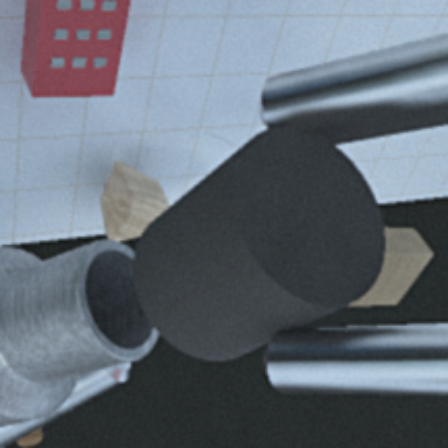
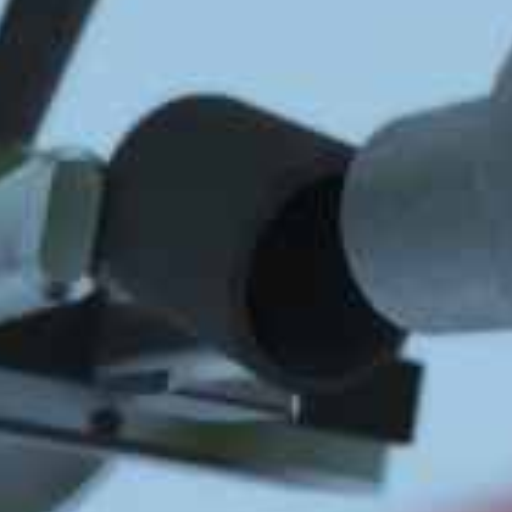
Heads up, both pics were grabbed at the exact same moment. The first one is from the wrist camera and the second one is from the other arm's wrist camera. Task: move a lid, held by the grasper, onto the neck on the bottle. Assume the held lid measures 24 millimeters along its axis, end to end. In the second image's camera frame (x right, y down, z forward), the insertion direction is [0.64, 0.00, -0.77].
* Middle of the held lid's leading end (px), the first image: (204, 283)
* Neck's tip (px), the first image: (122, 299)
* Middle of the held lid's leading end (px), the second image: (337, 277)
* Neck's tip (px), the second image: (427, 225)
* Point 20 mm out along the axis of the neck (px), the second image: (285, 247)
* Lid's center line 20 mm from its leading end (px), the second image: (217, 215)
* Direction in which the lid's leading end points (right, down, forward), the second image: [0.61, 0.35, -0.71]
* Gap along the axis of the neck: 12 mm
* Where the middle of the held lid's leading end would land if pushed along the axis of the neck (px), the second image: (428, 266)
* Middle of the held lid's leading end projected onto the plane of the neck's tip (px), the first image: (137, 304)

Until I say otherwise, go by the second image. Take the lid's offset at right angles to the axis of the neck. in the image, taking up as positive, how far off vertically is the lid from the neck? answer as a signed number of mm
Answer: -3 mm

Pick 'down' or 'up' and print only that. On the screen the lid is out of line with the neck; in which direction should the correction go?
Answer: up

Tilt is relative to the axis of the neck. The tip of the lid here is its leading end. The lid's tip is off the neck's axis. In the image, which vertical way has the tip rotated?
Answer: Down
